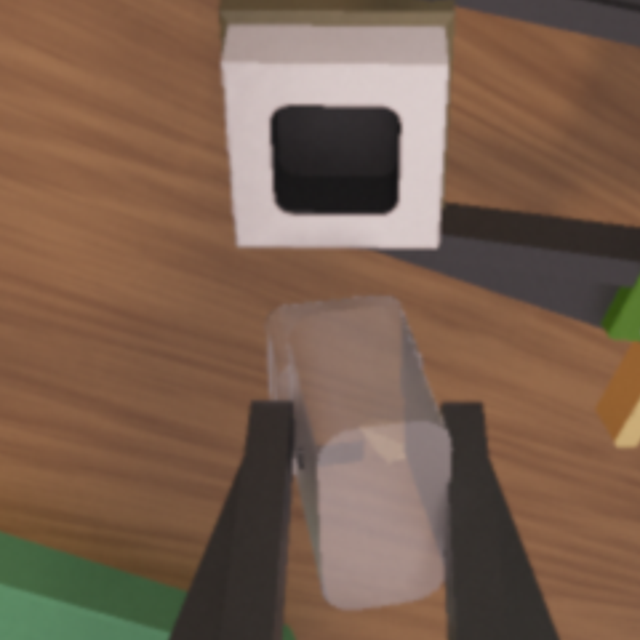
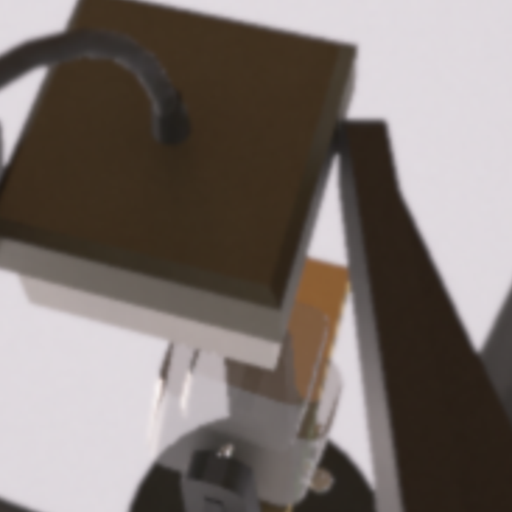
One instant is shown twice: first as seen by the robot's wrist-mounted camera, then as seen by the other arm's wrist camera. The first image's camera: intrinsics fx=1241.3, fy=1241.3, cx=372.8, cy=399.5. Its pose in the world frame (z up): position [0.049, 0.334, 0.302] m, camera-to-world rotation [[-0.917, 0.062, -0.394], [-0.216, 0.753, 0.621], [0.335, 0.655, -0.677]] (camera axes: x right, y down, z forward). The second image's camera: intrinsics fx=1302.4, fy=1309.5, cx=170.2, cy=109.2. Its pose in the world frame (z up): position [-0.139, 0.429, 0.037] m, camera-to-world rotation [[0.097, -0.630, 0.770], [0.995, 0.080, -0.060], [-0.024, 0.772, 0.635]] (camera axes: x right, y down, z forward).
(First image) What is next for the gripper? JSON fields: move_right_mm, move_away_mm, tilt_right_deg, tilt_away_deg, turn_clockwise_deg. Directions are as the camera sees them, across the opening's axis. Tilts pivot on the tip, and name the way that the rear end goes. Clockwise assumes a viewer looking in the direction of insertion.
{"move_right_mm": -0.8, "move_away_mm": -9.0, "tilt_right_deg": -11, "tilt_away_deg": 8, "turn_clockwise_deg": 0}
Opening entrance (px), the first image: (336, 162)
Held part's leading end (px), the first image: (333, 354)
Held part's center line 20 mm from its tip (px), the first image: (362, 447)
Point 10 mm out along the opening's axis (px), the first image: (334, 201)
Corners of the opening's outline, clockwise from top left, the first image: (270, 106), (400, 107), (397, 214), (276, 213)
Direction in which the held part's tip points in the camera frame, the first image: [-0.20, -0.59, 0.78]
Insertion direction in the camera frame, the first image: [0.00, -0.69, 0.72]
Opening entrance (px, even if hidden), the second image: (187, 225)
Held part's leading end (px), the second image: (261, 341)
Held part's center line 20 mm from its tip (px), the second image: (243, 406)
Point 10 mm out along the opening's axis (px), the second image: (193, 258)
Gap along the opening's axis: 3.22 cm
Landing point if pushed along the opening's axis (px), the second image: (255, 244)
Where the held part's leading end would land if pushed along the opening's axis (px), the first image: (339, 213)

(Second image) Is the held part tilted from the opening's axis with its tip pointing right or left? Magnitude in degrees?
11 degrees right

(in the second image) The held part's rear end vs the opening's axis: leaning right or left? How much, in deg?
11 degrees left
